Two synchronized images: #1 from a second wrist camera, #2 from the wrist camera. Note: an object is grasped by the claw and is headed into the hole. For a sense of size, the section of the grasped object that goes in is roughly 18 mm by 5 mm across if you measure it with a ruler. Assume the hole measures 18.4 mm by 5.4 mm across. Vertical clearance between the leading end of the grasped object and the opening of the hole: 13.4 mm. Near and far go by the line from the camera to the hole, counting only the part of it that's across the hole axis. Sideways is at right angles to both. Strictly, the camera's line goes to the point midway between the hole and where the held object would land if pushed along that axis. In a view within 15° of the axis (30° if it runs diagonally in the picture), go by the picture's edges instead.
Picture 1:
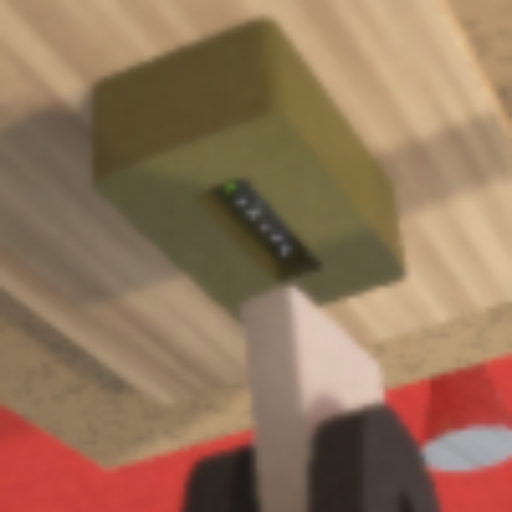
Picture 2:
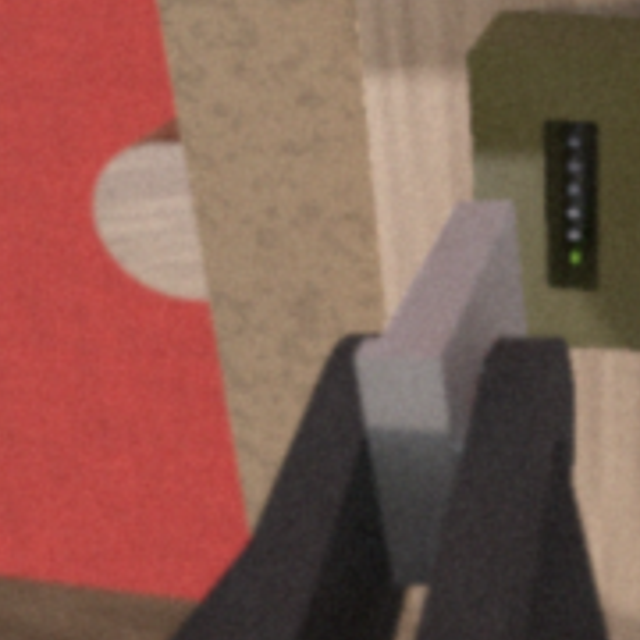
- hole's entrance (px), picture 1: (260, 233)
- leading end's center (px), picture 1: (313, 333)
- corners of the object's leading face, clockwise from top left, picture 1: (238, 300), (291, 281), (380, 363), (332, 379)
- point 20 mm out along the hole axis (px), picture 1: (280, 422)
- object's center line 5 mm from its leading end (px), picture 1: (319, 384)
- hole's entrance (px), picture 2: (572, 208)
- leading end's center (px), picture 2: (494, 291)
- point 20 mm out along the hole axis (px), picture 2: (535, 314)
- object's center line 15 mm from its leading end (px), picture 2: (453, 389)
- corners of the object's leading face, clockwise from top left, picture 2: (455, 198), (514, 199), (531, 377), (476, 377)
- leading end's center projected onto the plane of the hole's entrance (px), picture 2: (523, 223)
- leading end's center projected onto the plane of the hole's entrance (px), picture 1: (298, 207)

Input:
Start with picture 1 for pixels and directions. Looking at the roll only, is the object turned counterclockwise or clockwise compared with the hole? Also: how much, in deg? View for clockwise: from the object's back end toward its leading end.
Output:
3° counterclockwise

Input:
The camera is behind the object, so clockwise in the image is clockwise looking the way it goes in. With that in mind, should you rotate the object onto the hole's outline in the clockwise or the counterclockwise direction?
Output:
Rotate it in the clockwise direction.

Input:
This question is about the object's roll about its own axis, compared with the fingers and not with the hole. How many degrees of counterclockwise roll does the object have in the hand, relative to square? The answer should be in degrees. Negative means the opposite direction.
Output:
0

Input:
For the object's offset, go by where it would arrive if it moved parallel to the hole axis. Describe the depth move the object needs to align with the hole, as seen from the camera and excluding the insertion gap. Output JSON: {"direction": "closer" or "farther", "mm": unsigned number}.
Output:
{"direction": "farther", "mm": 3.6}
